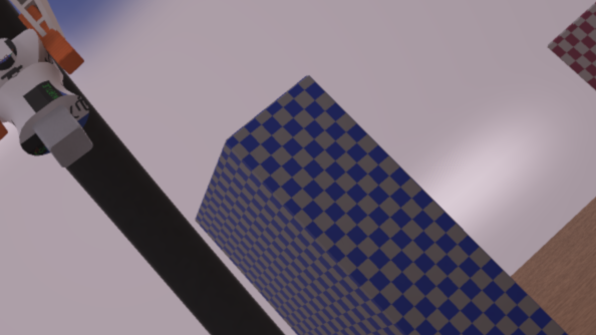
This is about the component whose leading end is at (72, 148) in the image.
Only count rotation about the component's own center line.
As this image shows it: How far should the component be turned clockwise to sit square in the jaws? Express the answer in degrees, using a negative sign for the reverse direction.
-9
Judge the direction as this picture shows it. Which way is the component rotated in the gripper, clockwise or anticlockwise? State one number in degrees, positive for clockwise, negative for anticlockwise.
9
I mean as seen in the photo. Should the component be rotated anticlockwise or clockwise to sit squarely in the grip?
Anticlockwise
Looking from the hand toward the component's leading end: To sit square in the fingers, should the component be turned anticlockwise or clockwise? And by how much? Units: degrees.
Clockwise, 9 degrees
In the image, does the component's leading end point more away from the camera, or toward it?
Toward
